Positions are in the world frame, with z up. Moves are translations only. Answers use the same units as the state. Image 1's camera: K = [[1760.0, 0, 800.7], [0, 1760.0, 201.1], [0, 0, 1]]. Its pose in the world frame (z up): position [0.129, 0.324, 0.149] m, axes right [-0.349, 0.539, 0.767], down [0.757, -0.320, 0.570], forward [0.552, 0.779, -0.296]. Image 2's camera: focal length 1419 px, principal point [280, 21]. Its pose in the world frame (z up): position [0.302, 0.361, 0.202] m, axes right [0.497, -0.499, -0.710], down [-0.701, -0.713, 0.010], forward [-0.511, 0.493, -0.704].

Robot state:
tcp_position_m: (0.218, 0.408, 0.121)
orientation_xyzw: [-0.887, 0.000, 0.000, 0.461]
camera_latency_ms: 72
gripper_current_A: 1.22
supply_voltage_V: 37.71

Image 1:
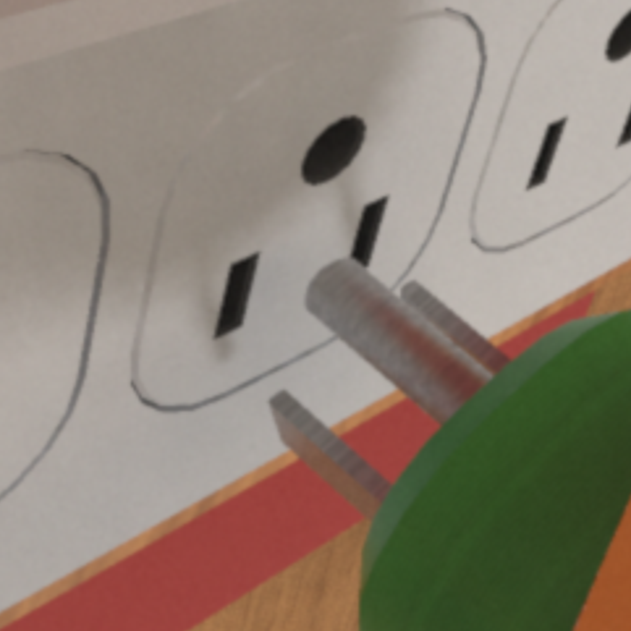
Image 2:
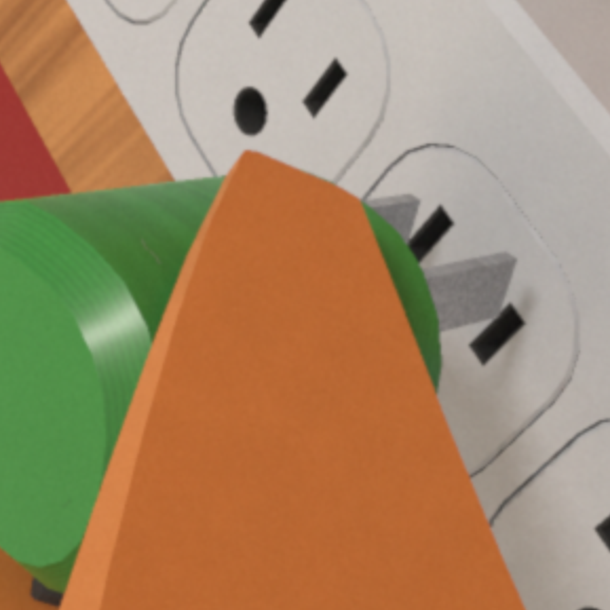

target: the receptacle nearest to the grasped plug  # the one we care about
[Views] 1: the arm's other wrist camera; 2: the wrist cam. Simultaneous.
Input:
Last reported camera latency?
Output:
72 ms
